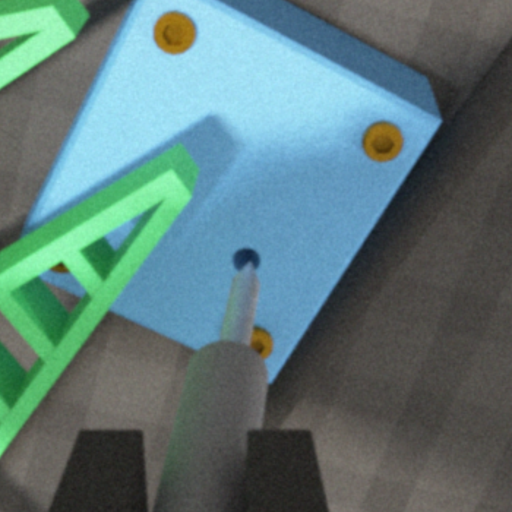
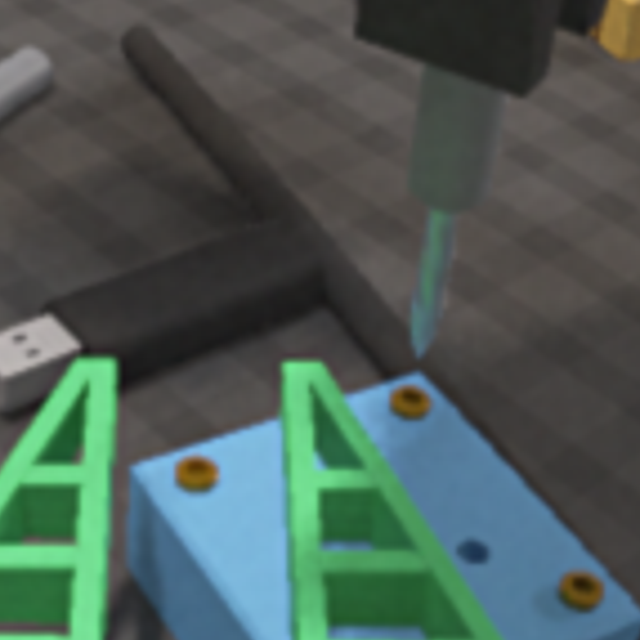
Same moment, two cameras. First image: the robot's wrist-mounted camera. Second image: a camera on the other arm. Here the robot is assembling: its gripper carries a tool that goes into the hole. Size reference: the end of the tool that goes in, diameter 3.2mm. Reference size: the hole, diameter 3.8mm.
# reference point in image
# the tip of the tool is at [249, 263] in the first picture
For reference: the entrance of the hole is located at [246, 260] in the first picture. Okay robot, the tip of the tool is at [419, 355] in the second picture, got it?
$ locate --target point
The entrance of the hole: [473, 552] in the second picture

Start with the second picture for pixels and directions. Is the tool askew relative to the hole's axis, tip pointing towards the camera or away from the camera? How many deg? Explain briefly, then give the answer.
If it were straight, the tool would be seen about 52° from end-on
It's seen about 47° from end-on
Its rear end leans 52 - 47 = 5° towards the camera, so its tip points away from the camera
So: 5 degrees away
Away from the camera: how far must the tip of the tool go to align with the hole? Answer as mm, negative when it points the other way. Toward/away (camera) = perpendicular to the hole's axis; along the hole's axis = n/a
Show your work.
The second picture: tip at [419, 355], hole at [473, 552]
The first picture: tip at [249, 263], hole at [246, 260]
Let g be the gap along the axis, d the offset away from the second picture's camera, and s the offset to the right in the second picture
s ≈ -10.2 mm
In the second picture it looks 18.2 mm out along the axis: 0.71 g + 0.71 d + 0.03 s = 18.2
In the first picture it looks 0.4 mm across the axis (right is positive): 0.94 d + 0.34 s = 0.4
Solving: g = 21.9 mm, d = 4.1 mm
So: -4.1
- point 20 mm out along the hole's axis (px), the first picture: [244, 337]
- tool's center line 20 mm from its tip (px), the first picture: [230, 361]
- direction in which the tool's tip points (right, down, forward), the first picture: [0.10, -0.53, 0.84]
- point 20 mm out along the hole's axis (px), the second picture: [507, 416]
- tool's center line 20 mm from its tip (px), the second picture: [445, 204]
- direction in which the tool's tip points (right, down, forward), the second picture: [-0.01, 0.71, 0.71]
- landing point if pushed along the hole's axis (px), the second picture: [390, 506]
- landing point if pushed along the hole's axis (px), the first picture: [251, 184]
